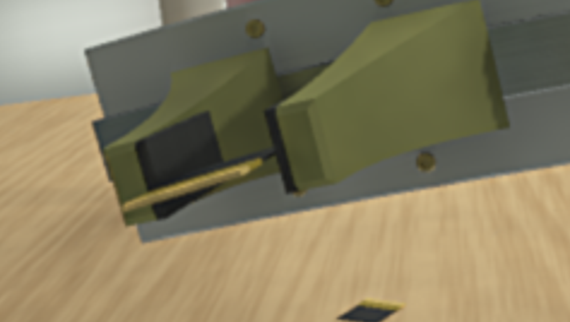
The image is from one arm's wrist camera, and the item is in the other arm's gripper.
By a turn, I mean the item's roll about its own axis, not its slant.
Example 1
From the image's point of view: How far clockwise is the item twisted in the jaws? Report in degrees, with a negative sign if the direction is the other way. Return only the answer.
-5
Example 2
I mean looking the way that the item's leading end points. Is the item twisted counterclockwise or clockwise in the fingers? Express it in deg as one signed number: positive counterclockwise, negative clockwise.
-5
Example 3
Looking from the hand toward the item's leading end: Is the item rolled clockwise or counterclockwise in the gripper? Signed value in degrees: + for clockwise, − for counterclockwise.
5
